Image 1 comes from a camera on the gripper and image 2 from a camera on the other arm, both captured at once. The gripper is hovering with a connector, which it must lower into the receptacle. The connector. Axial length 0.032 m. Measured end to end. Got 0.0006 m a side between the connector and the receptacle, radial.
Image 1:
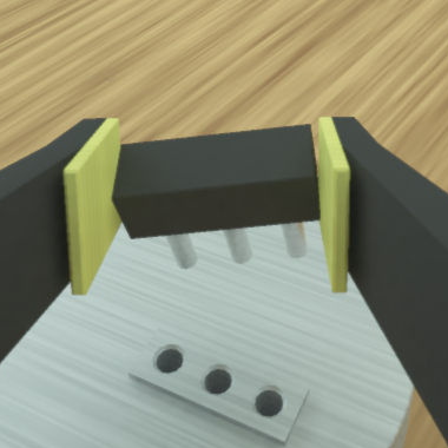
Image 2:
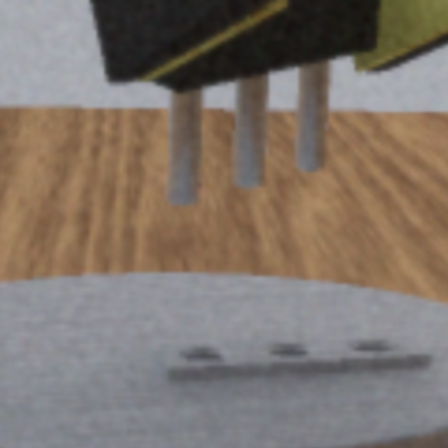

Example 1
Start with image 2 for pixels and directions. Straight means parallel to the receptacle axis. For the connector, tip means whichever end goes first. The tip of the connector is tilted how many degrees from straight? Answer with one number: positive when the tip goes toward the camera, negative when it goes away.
-12°
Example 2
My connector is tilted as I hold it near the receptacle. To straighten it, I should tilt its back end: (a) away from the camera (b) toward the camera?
a
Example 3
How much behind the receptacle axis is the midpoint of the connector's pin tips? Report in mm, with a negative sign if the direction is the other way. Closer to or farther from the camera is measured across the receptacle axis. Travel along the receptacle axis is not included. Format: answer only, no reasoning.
15.8
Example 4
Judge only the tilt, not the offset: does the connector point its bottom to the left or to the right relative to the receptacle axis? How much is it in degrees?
1° left
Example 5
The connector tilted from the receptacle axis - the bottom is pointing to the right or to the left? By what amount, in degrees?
1° left
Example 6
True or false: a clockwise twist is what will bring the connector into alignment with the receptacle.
True
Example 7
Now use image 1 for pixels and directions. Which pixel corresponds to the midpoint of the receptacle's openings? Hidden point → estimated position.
[217, 379]
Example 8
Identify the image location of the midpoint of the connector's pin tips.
[241, 254]
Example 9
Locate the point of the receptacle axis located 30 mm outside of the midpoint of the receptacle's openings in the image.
[209, 286]
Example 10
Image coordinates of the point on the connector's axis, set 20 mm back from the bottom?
[224, 198]
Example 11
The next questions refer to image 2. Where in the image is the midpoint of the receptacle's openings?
[290, 349]
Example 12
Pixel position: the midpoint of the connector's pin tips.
[248, 182]
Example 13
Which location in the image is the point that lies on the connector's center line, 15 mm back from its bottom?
[252, 84]
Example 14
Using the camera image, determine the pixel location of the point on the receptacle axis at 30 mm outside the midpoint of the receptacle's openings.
[296, 133]
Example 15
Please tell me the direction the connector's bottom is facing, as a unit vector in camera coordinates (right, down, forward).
[-0.05, 0.97, 0.24]
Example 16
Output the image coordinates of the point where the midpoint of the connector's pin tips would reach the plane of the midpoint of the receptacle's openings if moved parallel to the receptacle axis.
[245, 322]
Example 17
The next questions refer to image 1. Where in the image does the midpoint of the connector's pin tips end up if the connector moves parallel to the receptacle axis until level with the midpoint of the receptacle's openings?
[245, 315]
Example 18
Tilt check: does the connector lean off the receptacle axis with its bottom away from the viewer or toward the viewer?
away
